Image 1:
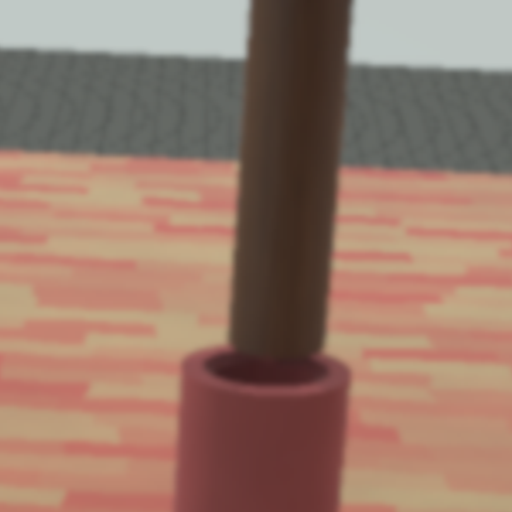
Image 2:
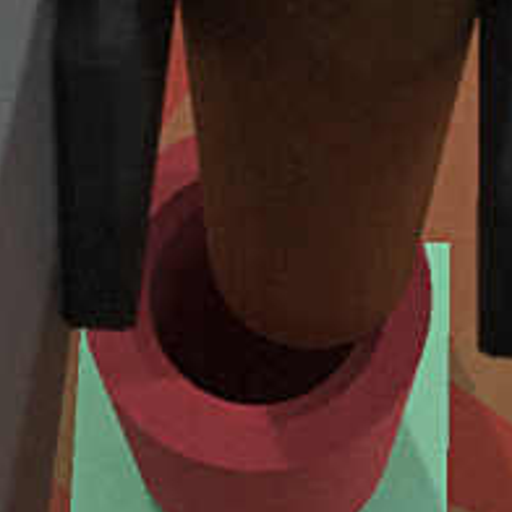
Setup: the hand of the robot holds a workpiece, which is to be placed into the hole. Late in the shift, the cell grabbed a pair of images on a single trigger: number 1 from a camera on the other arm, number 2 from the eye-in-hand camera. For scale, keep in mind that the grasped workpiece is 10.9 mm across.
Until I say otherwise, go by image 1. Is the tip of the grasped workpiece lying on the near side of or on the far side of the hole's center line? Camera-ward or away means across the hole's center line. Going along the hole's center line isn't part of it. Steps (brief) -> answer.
Tip at (276, 343), hole at (266, 368)
Gap along the axis ≈ 1.8 mm
Pushed straight in, it lands at (275, 359)
Its miss has a component of 9.5 px to the far side
Scale that way ≈ 2.71 px/mm
Offset = 9.5 / 2.71 = 3.5 mm
Final answer: Far side

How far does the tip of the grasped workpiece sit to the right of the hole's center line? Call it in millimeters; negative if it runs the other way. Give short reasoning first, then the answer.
Tip at (276, 343), hole at (266, 368)
Gap along the axis ≈ 1.8 mm
Pushed straight in, it lands at (275, 359)
Its miss has a component of 8.5 px right
Scale that way ≈ 9.13 px/mm
Offset = 8.5 / 9.13 = 0.9 mm
Final answer: 0.9
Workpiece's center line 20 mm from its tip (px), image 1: (289, 161)
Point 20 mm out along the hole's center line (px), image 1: (279, 185)
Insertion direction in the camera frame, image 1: [-0.04, 0.90, 0.43]
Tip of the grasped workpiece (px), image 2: (312, 245)
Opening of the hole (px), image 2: (256, 292)
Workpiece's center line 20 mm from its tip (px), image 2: (318, 153)
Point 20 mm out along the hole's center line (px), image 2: (253, 208)
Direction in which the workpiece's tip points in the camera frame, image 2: [0.01, 0.33, 0.95]
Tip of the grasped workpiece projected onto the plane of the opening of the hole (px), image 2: (311, 252)
